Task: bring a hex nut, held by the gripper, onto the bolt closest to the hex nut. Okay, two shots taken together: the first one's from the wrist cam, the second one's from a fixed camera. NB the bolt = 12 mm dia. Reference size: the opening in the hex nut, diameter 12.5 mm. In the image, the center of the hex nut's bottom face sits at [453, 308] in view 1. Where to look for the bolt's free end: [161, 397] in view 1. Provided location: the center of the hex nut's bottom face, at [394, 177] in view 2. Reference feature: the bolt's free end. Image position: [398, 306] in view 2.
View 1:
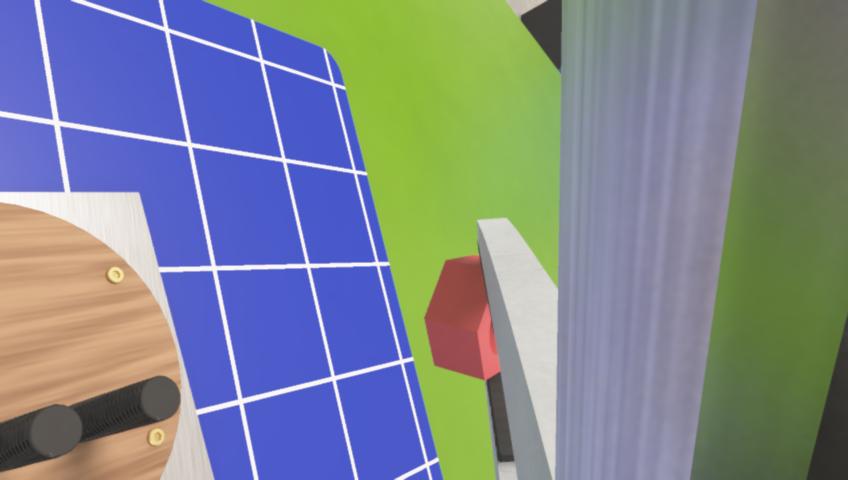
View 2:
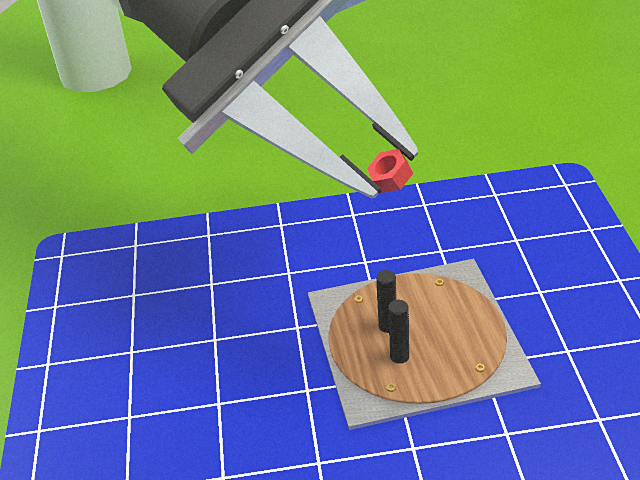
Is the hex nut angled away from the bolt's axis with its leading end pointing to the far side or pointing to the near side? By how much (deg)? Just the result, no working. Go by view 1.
2° to the near side
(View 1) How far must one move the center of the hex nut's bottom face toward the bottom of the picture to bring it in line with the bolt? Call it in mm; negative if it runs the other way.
0.0
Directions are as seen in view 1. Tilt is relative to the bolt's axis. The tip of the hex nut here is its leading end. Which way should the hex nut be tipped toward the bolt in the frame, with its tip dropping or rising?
dropping
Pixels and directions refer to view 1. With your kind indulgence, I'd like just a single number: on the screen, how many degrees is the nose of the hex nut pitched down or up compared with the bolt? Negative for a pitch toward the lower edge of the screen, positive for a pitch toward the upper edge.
+27°
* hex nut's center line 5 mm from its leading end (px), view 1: [477, 314]
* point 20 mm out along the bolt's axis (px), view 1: [209, 383]
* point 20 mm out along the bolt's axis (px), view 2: [397, 280]
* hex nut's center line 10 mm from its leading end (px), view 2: [385, 165]
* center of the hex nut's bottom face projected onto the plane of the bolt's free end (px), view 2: [398, 306]
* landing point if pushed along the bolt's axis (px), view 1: [161, 397]
